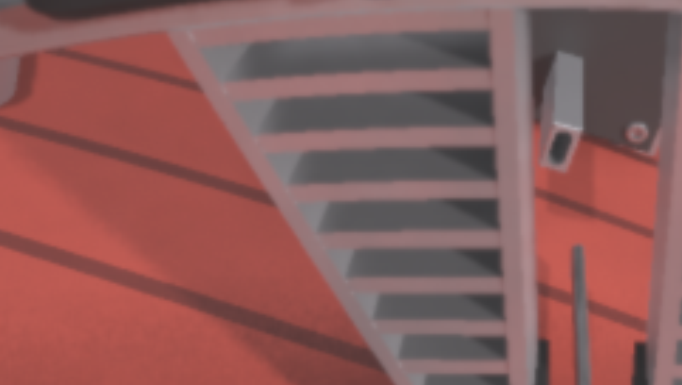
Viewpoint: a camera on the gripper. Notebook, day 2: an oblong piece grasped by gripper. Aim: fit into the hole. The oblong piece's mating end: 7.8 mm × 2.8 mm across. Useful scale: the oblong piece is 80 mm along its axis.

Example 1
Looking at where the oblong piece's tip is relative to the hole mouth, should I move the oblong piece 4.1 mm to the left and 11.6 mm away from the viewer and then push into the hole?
No. That move goes the wrong way. Turn the oblong piece 18° clockwise, as seen from its tail end. Move the oblong piece 4.1 mm to the left and 11.6 mm toward the viewer. Then push it straight in.
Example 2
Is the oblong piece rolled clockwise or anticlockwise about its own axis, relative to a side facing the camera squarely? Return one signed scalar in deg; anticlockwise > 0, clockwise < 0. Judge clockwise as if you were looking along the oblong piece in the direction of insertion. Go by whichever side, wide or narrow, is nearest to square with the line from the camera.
-2
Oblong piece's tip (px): (577, 260)
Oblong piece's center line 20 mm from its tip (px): (580, 322)
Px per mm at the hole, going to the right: 4.7
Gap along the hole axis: 25.2 mm
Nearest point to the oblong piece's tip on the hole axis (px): (557, 211)
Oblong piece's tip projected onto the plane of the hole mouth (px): (578, 194)
